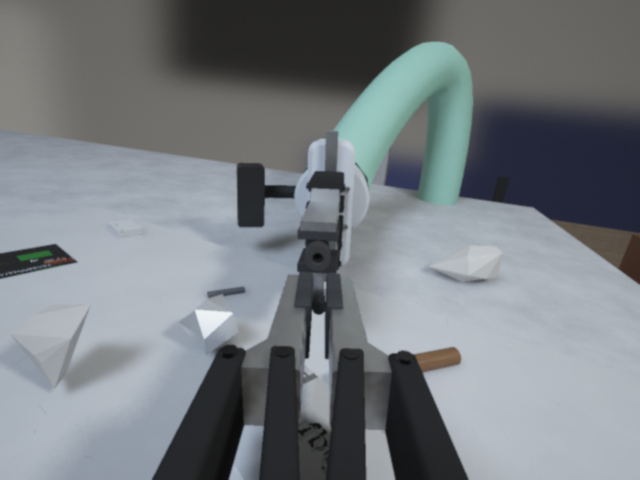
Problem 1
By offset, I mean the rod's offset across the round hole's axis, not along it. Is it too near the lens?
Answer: No
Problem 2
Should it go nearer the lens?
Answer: Yes
